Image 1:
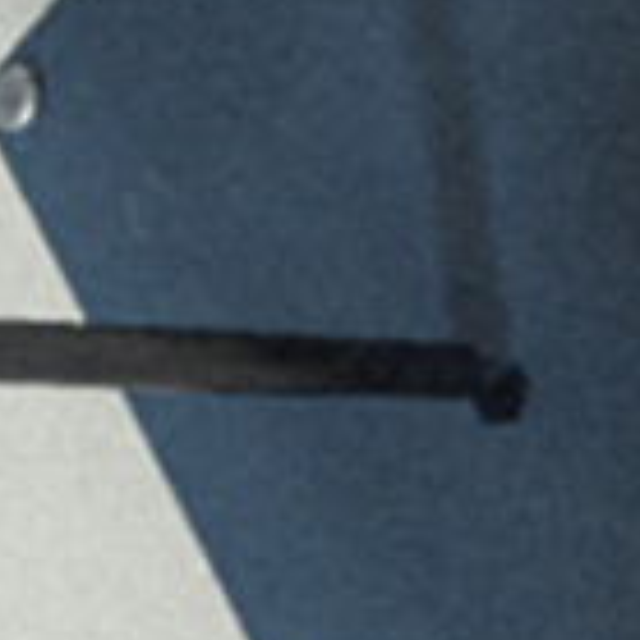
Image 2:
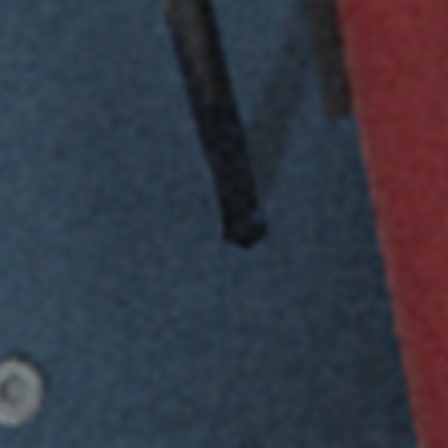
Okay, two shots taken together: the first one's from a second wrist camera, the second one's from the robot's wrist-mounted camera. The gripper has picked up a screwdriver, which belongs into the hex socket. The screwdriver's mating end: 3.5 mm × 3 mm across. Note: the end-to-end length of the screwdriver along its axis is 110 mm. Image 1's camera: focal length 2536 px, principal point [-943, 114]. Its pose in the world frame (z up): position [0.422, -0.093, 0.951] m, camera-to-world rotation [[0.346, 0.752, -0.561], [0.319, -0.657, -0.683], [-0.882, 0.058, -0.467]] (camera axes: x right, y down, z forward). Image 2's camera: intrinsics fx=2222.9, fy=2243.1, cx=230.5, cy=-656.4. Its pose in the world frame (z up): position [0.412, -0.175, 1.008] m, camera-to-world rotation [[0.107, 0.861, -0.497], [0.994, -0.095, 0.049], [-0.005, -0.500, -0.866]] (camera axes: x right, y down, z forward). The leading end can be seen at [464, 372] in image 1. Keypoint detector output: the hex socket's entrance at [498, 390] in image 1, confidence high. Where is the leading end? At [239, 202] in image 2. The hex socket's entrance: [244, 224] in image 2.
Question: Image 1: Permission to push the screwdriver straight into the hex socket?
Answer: Not yet. Swing the screwdriver's tail end 3 degrees up in the image and 4 degrees toward the camera, pivoting on its leading end. Roll it 2 degrees clockwise, as seen from its tail end. Move the screwdriver 0.8 mm down in the image and 1.0 mm toward the camera. Then guide it straight in.
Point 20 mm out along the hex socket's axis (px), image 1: [207, 360]
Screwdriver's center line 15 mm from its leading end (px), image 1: [234, 362]
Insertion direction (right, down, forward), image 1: [0.94, 0.11, 0.33]
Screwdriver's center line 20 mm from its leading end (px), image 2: [210, 94]
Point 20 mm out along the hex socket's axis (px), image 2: [237, 116]
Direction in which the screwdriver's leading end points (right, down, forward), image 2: [0.11, 0.67, 0.73]
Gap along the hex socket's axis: 1.3 mm
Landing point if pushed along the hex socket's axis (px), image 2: [239, 209]
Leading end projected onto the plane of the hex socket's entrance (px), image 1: [483, 374]
